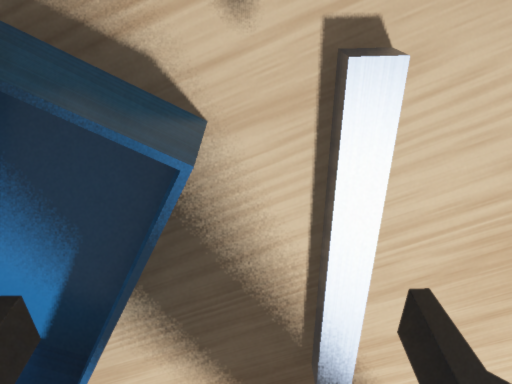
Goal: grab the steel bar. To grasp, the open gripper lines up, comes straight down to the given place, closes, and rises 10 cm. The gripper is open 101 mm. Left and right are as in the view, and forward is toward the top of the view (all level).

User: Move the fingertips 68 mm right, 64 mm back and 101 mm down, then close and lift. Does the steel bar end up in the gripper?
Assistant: Yes
